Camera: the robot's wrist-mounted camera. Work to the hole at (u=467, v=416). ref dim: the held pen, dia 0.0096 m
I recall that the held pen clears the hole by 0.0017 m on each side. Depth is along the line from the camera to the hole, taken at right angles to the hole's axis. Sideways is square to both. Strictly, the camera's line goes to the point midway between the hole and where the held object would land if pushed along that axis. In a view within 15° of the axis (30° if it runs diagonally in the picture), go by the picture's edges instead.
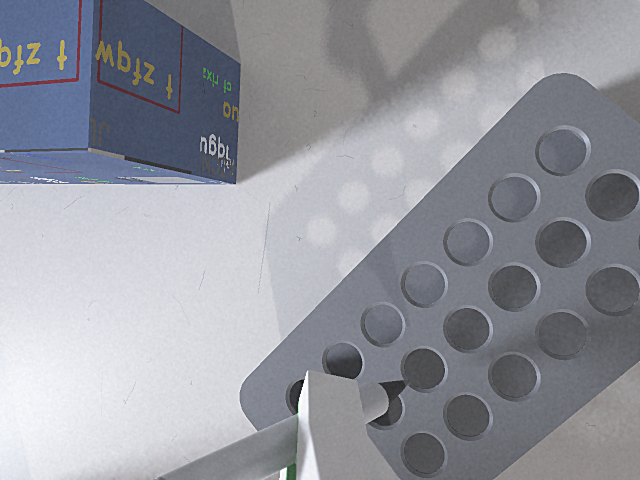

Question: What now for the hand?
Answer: Tilt the held pen's tail end 17 deg to the right and 14 deg toward the viewer, pivoting on its leading end. Move the held pen 19.7 mm to the right and 3.7 mm away from the viewer. Then guide it straight in.

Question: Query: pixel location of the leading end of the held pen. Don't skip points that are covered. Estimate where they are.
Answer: (409, 381)

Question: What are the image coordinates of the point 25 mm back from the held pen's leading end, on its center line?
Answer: (359, 405)

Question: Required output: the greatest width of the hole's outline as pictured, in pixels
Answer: 45

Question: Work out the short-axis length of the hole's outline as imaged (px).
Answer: 40

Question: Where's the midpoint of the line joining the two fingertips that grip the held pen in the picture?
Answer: (318, 424)

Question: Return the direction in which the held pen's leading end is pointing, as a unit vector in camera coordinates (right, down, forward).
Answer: [0.66, -0.07, 0.75]

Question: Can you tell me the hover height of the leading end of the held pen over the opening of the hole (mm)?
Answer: 10.3

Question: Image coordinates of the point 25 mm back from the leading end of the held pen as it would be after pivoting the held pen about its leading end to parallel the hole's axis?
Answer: (391, 403)

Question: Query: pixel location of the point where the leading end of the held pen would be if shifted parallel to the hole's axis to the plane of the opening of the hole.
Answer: (415, 373)
